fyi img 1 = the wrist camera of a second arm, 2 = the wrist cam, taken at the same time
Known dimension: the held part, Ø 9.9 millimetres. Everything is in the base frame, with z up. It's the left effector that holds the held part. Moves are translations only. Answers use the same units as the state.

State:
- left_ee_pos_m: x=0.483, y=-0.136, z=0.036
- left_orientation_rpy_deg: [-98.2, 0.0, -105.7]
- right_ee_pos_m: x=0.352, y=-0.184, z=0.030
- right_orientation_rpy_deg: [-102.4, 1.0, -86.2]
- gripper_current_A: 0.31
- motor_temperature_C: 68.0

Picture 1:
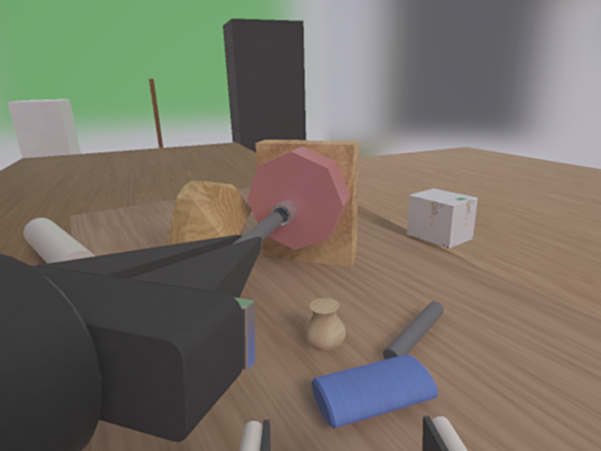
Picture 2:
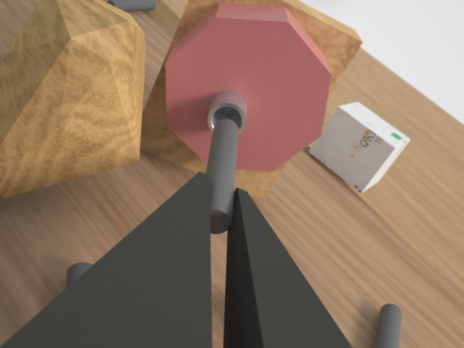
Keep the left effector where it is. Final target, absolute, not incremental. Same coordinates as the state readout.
x=0.483, y=-0.136, z=0.036
